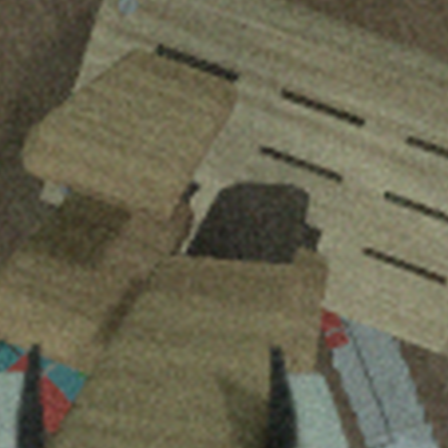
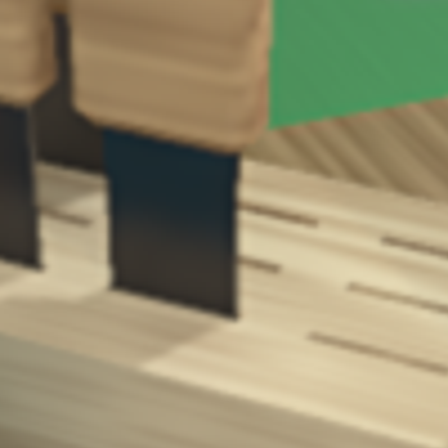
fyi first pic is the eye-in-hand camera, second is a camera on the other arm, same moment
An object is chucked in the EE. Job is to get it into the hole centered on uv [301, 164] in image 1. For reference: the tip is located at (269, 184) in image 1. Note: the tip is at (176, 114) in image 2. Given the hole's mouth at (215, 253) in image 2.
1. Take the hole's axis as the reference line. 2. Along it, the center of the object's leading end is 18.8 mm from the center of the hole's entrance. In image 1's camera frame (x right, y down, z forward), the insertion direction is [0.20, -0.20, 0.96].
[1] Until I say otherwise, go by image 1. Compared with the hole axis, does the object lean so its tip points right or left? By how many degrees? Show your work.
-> Tip at (269, 184)
50 mm back along its center line: (236, 265)
If it were straight, that would be at (238, 266)
The difference has a component of 2.9 px left
At about 6.3 px/mm, that's 2.9 / 6.3 = 0.5 mm
Its rear end leans asin(0.5 / 50) = 1° that way, so its tip points right
Answer: 1° right

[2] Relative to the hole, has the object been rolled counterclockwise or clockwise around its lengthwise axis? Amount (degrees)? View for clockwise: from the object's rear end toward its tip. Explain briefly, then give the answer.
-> Across its tip, its midline runs from (240, 182) to (297, 186)
Matched to the hole, that would run from (242, 174) to (295, 194)
So it's rolled about 18° counterclockwise
Answer: 18° counterclockwise
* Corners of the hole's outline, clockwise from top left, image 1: (261, 144), (344, 175), (341, 183), (258, 153)
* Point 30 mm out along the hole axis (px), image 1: (289, 203)
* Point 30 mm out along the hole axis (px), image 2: (216, 30)
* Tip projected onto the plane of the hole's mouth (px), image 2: (178, 250)
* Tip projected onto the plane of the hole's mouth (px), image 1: (277, 161)

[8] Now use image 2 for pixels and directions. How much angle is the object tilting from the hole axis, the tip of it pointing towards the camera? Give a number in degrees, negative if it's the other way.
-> 0

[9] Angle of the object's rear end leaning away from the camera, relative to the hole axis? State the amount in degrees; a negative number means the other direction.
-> 0
